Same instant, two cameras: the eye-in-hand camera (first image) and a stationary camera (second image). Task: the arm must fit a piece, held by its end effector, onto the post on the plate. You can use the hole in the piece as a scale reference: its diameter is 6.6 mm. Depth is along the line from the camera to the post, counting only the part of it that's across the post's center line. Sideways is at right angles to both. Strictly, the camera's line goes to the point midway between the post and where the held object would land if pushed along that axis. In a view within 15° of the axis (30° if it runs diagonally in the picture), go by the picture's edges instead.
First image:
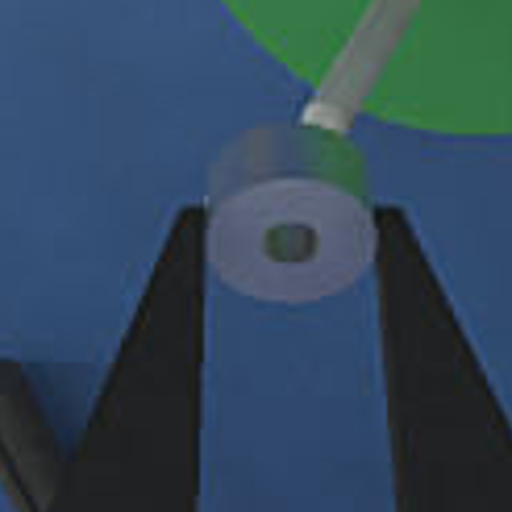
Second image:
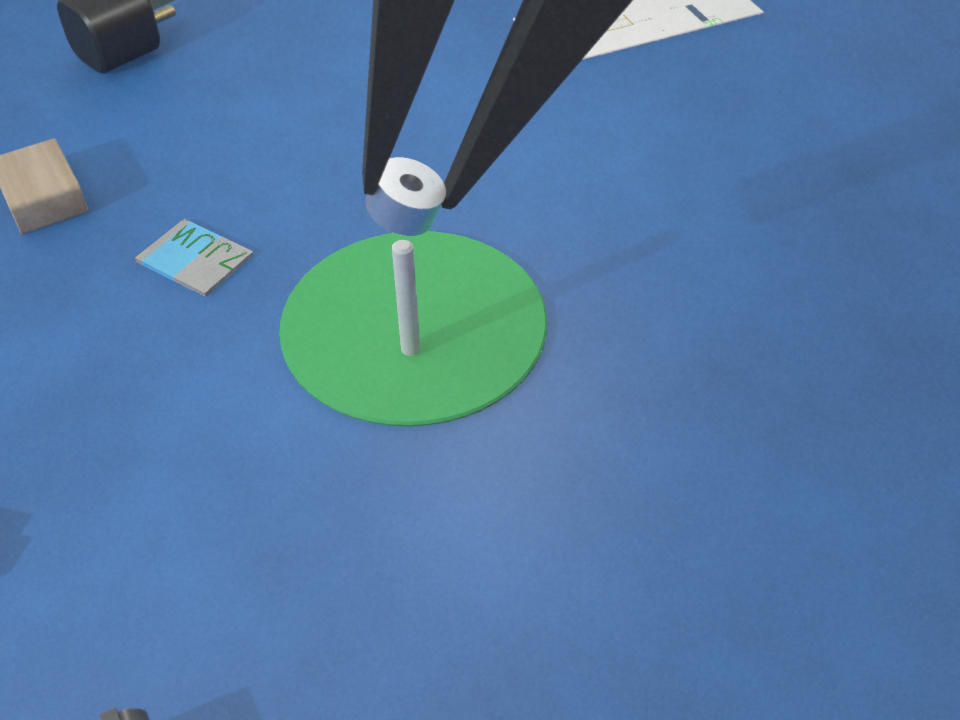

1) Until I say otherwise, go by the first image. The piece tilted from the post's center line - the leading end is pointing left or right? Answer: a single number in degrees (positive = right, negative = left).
-21
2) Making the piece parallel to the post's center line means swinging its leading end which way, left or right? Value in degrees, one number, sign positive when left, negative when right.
-21
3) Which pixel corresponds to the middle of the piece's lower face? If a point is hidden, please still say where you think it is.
x=289, y=183
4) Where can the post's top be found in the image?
x=323, y=127
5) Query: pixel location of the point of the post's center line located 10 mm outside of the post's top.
x=296, y=171
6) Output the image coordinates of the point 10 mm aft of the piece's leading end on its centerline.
x=291, y=240
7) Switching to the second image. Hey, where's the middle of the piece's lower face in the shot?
x=399, y=210
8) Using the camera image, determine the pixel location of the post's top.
x=402, y=244
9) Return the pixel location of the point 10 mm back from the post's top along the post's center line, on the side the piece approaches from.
x=400, y=217
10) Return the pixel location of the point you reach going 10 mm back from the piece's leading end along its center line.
x=410, y=184
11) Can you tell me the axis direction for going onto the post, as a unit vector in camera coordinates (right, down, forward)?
[0.01, 0.66, 0.75]
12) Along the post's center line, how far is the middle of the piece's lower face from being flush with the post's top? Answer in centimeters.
1.25 cm
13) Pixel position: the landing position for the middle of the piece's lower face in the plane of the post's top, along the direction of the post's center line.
x=402, y=245
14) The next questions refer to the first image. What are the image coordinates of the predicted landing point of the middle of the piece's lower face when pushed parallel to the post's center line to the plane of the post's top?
x=322, y=128
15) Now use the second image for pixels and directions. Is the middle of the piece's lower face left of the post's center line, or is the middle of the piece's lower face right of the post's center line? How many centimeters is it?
0.00 cm
